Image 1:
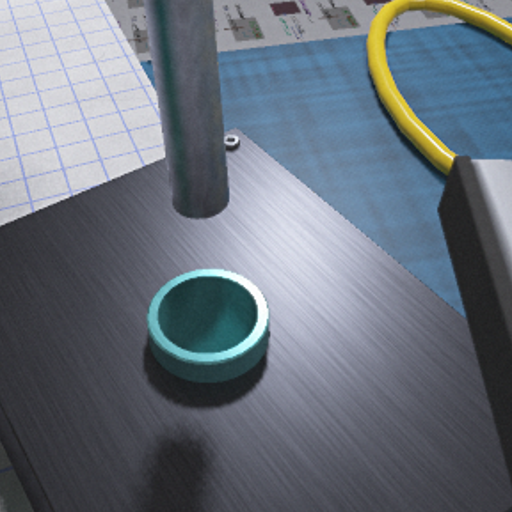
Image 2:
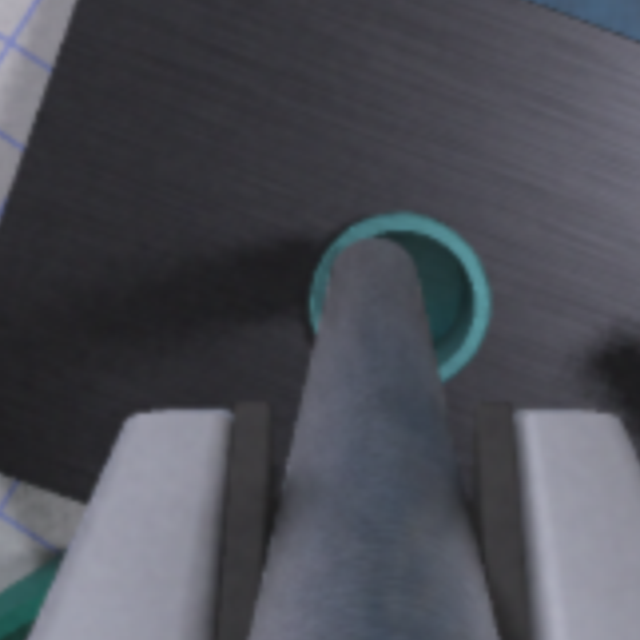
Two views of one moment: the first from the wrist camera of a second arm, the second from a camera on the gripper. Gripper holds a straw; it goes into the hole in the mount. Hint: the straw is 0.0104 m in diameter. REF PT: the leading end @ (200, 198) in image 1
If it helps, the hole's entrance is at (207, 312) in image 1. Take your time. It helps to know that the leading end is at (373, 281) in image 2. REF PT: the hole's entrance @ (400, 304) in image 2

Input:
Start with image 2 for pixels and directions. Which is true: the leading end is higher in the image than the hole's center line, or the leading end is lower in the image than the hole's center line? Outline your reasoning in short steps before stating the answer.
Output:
Leading end at (373, 281), hole at (400, 304)
Gap along the axis ≈ 23.5 mm
Pushed straight in, it lands at (372, 270)
Its miss has a component of 34.2 px toward the top of the picture
Scale that way ≈ 7.72 px/mm
Offset = 34.2 / 7.72 = 4.4 mm
Answer: Higher
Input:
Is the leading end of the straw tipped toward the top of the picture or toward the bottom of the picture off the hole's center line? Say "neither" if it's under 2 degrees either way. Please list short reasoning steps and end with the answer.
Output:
Leading end at (373, 281)
50 mm back along its center line: (373, 345)
If it were straight, that would be at (377, 318)
The difference has a component of 27.6 px toward the bottom of the picture
At about 11.21 px/mm, that's 27.6 / 11.21 = 2.5 mm
Its rear end leans asin(2.5 / 50) = 3° that way, so its leading end points toward the top of the picture
Answer: Up
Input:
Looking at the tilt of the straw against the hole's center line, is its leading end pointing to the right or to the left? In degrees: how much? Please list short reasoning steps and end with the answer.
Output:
Leading end at (373, 281)
50 mm back along its center line: (373, 345)
If it were straight, that would be at (377, 318)
The difference has a component of 4.1 px to the left
At about 11.25 px/mm, that's 4.1 / 11.25 = 0.4 mm
Its rear end leans asin(0.4 / 50) = 0° that way
Answer: 0 degrees
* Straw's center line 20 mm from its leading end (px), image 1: (190, 109)
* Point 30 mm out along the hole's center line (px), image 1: (200, 192)
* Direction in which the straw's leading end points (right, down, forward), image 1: [0.08, 0.80, 0.59]
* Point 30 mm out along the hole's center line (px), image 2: (406, 324)
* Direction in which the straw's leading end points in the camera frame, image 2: [0.00, -0.12, 0.99]
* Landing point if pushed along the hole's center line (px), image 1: (206, 289)
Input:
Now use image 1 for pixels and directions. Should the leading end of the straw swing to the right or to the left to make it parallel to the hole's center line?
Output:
Left
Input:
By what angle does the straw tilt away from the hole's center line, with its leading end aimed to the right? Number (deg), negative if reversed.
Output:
2
